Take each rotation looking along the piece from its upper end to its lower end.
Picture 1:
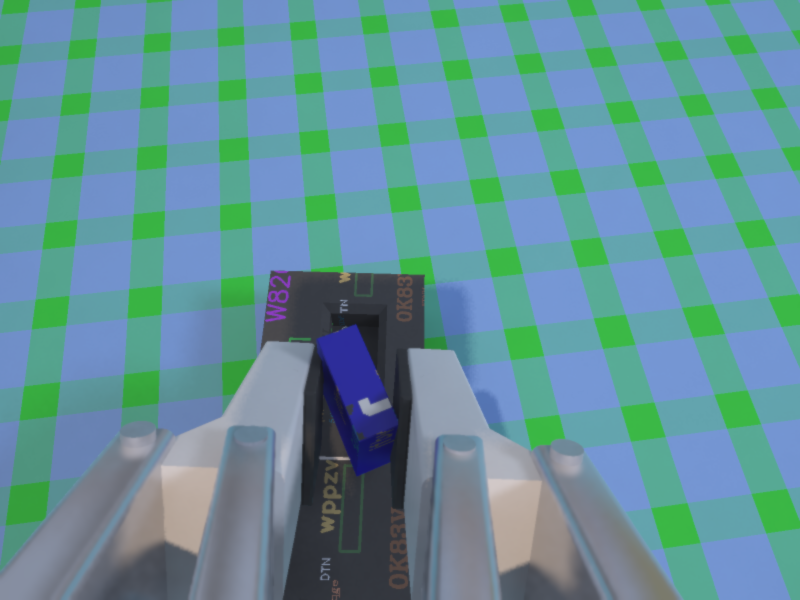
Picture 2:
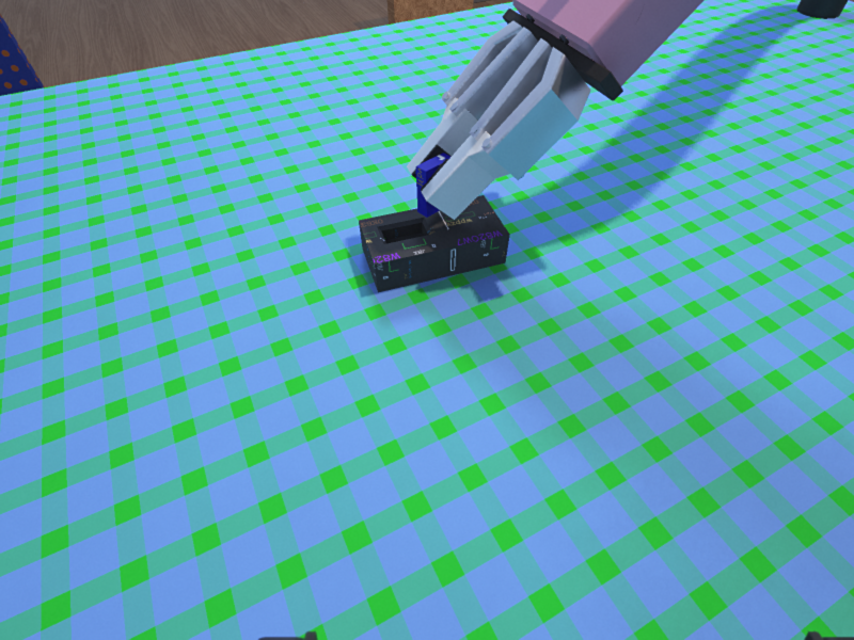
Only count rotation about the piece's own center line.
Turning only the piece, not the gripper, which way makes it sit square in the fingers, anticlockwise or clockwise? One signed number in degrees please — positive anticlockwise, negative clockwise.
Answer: -25
